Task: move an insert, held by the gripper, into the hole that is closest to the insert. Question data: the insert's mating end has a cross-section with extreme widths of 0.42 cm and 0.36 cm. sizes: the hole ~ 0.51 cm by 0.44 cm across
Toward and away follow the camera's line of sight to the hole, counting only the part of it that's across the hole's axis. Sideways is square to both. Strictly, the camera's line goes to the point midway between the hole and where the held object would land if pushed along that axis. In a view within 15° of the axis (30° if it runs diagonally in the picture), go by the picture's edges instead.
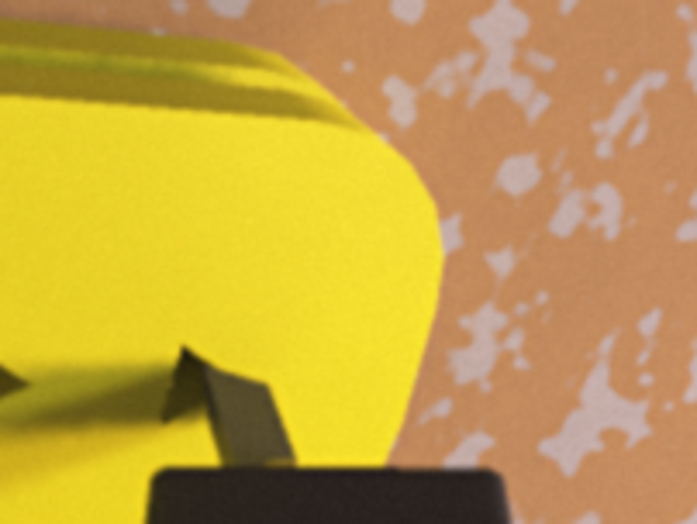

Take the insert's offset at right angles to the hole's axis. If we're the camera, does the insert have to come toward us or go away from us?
toward us
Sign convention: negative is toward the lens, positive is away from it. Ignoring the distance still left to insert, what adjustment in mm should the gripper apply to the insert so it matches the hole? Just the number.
-1.2
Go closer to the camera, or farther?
Closer.
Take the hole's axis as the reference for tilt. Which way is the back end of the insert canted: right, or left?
It's canted left.
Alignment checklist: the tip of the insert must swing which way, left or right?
left
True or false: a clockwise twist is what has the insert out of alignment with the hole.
False
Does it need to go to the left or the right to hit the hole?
left
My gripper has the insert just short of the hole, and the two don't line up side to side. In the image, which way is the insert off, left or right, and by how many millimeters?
Right, 1.3 mm
